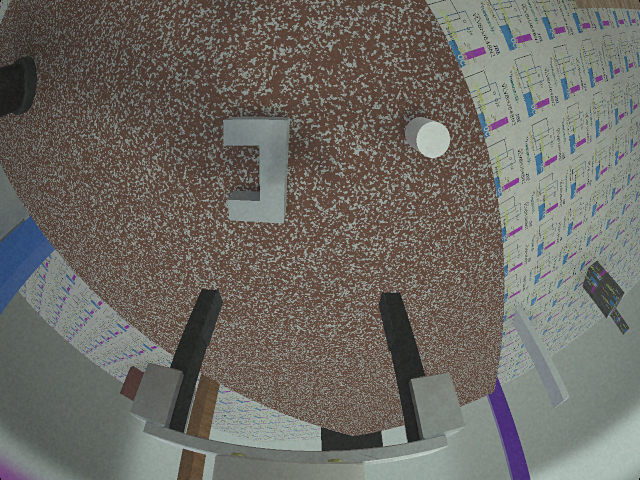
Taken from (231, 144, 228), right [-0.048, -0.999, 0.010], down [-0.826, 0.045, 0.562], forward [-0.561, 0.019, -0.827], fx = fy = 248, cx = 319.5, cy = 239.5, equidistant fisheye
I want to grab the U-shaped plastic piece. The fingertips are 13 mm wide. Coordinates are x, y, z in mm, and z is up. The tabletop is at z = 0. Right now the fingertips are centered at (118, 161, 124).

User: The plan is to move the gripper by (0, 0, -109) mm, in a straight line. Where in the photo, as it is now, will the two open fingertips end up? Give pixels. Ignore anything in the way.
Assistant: (254, 214) and (357, 215)

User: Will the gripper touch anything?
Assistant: Yes

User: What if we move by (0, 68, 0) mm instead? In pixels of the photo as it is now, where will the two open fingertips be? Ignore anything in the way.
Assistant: (143, 292) and (273, 302)

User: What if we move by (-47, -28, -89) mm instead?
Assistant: (285, 263) and (385, 263)

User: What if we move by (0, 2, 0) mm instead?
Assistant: (218, 295) and (377, 298)

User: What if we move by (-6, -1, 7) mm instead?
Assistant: (222, 309) and (383, 311)

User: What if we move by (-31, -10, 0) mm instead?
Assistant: (246, 324) and (388, 325)

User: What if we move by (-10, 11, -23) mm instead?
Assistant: (220, 282) and (358, 284)

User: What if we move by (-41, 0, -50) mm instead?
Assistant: (249, 286) and (364, 288)

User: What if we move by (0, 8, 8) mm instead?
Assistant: (205, 303) and (369, 308)
